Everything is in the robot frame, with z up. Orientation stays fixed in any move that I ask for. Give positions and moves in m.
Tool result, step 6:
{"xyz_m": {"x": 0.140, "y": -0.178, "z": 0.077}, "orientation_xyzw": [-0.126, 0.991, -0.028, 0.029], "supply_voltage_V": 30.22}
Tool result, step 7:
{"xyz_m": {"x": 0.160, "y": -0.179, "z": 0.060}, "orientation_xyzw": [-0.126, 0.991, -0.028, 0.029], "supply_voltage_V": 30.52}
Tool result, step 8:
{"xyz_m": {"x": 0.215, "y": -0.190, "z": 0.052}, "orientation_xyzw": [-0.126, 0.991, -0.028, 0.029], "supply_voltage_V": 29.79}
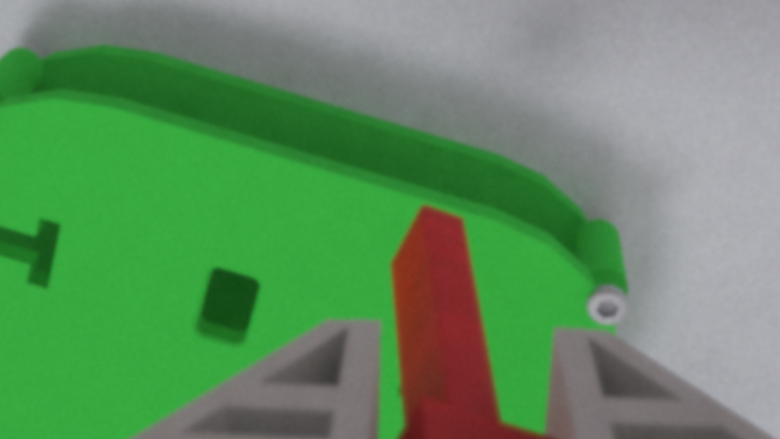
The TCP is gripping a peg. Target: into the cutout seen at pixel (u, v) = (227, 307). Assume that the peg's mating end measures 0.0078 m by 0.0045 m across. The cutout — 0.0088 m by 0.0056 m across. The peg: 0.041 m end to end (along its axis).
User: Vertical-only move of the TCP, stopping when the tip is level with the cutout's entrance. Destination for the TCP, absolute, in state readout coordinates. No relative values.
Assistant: {"x": 0.215, "y": -0.190, "z": 0.043}
